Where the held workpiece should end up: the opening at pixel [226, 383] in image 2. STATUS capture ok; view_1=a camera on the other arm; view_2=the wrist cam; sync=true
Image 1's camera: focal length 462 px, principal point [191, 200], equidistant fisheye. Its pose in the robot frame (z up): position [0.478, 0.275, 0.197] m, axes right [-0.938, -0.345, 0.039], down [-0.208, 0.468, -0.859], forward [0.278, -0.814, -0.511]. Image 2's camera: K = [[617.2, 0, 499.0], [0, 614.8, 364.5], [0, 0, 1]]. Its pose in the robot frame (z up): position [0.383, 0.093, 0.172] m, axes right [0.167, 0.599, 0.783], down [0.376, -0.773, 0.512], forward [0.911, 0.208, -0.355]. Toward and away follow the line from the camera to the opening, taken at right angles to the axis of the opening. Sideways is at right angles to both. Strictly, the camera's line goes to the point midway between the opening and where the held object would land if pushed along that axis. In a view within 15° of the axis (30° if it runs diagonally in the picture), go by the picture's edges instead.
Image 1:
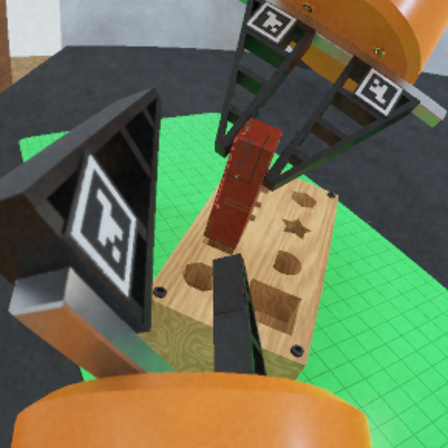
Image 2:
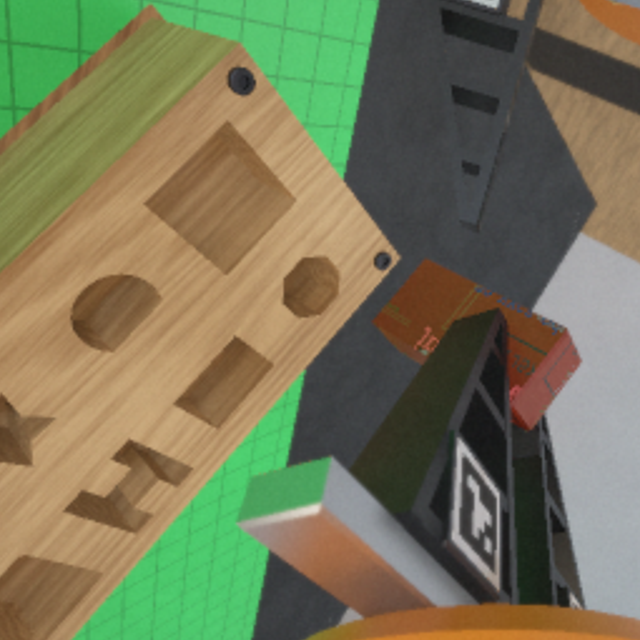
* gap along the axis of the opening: 36.9 mm
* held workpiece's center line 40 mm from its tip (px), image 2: [530, 372]
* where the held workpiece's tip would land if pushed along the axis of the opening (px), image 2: [324, 256]
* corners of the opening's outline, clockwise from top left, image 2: [235, 335], [274, 364], [218, 429], [172, 404]
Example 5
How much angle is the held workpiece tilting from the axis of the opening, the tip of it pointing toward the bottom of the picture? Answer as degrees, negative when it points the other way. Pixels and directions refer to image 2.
0
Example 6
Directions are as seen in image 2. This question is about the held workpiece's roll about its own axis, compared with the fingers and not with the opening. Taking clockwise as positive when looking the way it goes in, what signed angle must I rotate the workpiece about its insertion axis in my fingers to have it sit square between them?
8°
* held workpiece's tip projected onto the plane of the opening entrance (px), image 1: [203, 291]
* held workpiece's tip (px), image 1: [226, 229]
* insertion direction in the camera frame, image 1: [-0.23, 0.80, 0.56]
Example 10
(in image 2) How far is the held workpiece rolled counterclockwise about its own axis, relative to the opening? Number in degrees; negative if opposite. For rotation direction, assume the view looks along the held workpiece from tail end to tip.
0
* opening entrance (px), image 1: [223, 236]
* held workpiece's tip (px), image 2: [409, 304]
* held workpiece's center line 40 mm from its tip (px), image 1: [256, 145]
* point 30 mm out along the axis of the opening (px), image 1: [239, 191]
